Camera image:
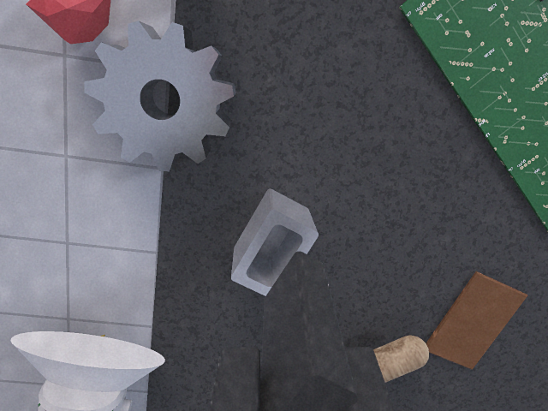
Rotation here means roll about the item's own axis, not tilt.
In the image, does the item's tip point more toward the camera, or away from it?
Away

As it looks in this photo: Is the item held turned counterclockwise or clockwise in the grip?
Clockwise
